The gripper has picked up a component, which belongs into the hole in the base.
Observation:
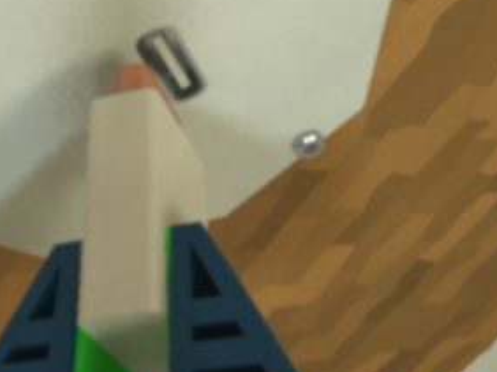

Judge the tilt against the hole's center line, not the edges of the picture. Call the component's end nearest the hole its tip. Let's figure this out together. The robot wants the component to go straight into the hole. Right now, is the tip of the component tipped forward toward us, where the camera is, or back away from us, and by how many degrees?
Forward toward us, 2.3 degrees.
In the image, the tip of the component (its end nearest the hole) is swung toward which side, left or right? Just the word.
right
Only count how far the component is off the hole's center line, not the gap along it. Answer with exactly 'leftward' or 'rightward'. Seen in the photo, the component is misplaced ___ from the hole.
leftward
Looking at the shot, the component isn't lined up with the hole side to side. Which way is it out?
Left
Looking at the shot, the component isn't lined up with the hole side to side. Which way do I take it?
Right
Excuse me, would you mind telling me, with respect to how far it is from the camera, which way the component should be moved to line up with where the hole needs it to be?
Farther from the camera
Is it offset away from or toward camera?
Toward
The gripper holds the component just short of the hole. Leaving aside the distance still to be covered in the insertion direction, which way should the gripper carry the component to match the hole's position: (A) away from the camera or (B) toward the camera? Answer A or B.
A
